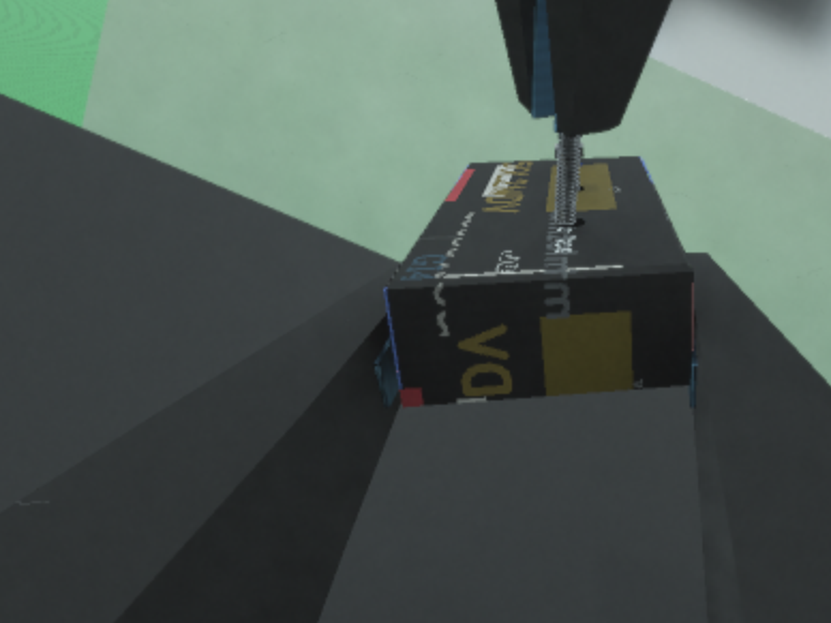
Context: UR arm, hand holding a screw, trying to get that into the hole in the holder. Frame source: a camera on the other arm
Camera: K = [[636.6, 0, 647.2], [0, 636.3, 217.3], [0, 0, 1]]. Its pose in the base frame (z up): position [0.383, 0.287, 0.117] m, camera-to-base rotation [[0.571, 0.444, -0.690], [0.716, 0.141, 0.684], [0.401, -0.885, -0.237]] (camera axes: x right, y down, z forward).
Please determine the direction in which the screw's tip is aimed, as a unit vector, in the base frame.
[0.01, 0.36, -0.93]

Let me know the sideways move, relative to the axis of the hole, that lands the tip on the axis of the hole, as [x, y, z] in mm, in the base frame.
[-0.1, 1.0, 0.4]

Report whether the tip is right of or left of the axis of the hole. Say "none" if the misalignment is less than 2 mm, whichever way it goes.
none

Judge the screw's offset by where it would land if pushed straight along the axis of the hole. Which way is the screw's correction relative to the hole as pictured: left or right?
Right

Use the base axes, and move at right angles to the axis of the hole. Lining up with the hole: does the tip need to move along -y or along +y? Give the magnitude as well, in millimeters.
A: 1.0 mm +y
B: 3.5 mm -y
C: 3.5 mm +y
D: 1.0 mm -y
A

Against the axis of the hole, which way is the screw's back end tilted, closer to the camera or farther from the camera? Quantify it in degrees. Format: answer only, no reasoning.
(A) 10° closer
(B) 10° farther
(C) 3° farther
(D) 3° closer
A
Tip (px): (564, 221)
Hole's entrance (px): (571, 222)
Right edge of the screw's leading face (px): (575, 221)
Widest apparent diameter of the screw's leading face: 22 px
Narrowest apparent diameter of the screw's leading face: 10 px
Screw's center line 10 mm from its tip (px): (568, 154)
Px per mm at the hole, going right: 7.2
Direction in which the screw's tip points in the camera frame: [-0.11, 0.88, 0.46]

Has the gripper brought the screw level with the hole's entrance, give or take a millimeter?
Yes
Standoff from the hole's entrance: 0.4 mm
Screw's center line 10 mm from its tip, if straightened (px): (560, 150)
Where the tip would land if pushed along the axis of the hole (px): (564, 224)
